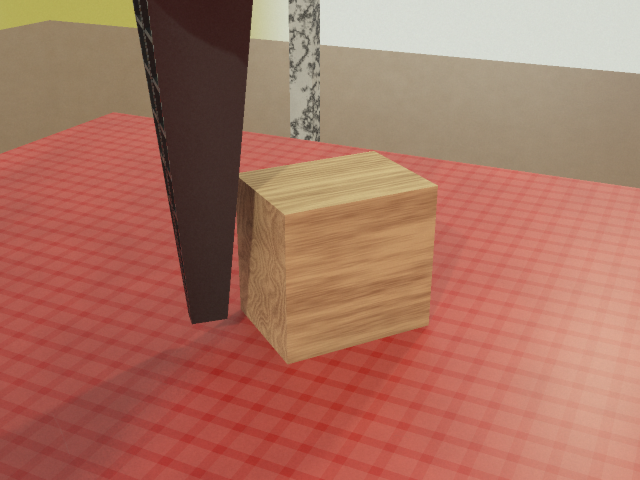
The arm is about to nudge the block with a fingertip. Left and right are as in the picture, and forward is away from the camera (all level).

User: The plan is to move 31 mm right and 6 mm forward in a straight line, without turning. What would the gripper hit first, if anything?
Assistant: The block
